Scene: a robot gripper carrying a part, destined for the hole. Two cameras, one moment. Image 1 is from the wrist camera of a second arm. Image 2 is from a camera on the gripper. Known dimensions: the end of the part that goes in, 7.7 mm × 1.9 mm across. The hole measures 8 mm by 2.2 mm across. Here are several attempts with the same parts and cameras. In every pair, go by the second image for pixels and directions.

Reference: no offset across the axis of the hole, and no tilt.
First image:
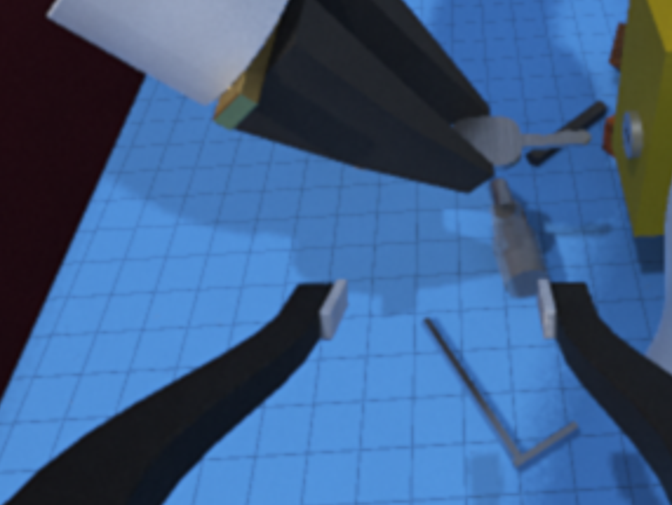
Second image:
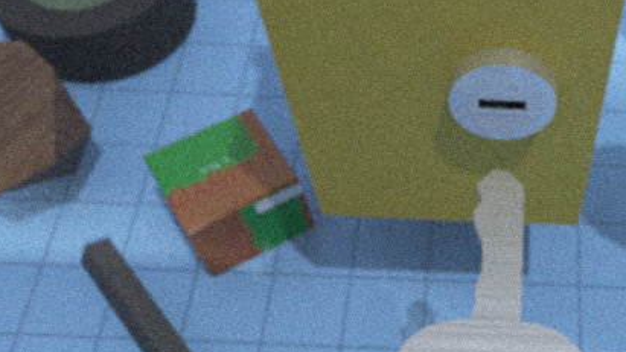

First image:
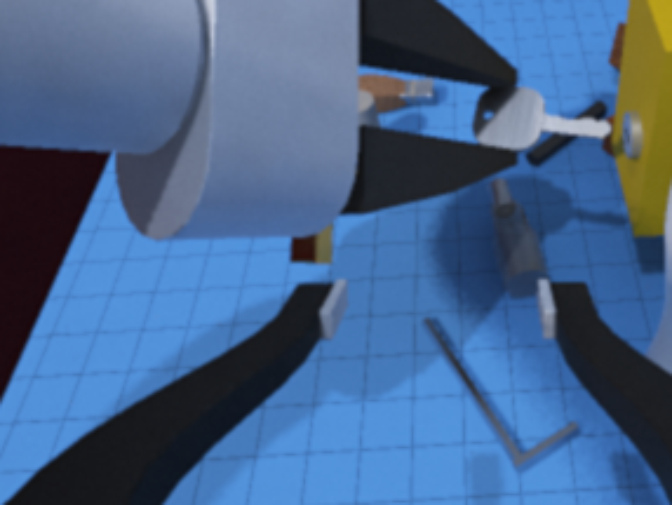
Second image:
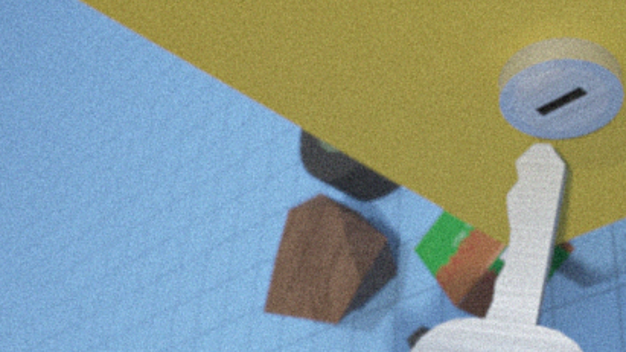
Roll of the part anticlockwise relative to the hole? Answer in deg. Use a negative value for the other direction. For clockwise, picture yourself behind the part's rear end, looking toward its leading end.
-23
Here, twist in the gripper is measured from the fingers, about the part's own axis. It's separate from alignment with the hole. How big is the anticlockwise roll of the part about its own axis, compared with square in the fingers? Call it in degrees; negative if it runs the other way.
18
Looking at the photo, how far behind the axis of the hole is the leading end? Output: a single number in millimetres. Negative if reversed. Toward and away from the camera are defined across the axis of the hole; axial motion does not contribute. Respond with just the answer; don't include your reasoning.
2.6
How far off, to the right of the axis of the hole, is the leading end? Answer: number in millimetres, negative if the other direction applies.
-2.9
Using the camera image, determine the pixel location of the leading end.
[543, 147]
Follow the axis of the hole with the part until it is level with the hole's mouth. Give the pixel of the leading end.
[542, 114]
